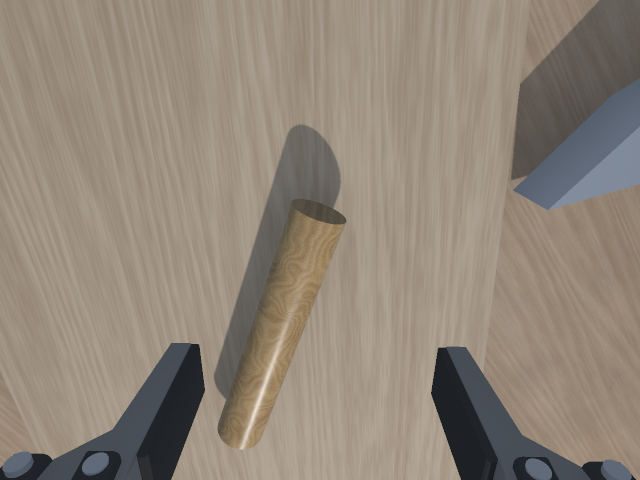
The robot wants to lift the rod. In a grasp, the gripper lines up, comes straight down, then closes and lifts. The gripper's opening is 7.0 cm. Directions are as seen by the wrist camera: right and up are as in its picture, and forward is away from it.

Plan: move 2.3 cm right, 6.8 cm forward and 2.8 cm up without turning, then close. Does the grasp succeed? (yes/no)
no

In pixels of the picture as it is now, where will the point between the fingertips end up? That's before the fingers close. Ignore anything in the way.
(367, 263)

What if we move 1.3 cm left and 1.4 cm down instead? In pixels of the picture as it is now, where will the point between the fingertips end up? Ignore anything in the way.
(275, 414)

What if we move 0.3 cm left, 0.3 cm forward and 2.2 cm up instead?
(309, 294)

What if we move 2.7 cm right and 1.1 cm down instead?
(405, 406)

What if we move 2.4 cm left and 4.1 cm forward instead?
(260, 335)
